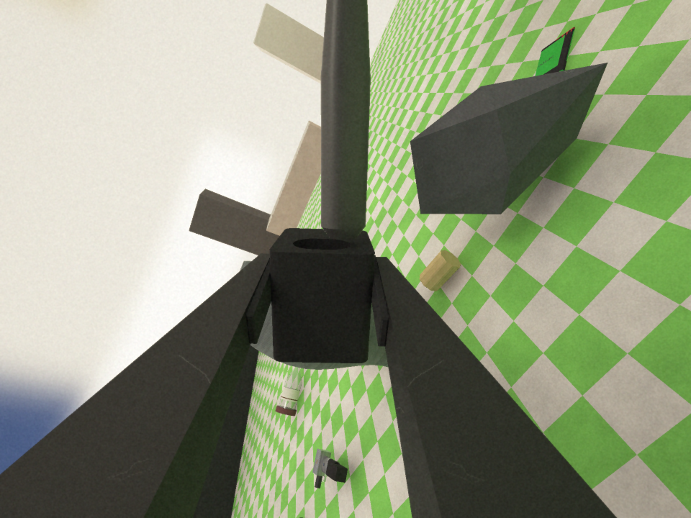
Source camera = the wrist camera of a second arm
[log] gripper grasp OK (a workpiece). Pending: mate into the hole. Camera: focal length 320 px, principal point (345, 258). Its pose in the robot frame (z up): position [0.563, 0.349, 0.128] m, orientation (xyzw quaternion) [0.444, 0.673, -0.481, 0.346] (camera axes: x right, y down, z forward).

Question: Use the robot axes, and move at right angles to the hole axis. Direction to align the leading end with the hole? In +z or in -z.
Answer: +z

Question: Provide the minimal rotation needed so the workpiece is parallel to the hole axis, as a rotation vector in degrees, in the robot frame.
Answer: [-1, -1, -2]

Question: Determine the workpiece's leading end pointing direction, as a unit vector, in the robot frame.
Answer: [0.91, -0.12, -0.39]

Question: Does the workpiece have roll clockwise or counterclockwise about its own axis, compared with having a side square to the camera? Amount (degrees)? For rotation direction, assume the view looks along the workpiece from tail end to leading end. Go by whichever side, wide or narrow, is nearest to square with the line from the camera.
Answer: counterclockwise, 24.8 deg

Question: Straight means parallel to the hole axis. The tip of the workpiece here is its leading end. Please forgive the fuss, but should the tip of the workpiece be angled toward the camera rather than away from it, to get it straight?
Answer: No

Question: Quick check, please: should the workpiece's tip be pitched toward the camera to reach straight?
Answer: No

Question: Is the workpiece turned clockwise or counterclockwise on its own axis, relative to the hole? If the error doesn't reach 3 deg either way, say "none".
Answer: counterclockwise

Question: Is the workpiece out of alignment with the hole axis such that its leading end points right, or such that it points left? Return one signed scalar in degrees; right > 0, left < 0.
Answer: 1.0
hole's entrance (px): (321, 243)
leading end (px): (343, 237)
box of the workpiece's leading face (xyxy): [330, 235, 356, 239]
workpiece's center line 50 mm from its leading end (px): (346, 77)
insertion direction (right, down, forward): [-0.04, 0.95, 0.30]
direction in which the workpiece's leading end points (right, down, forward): [-0.02, 0.96, 0.26]
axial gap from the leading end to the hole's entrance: 0.0028 m
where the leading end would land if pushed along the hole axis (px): (343, 245)
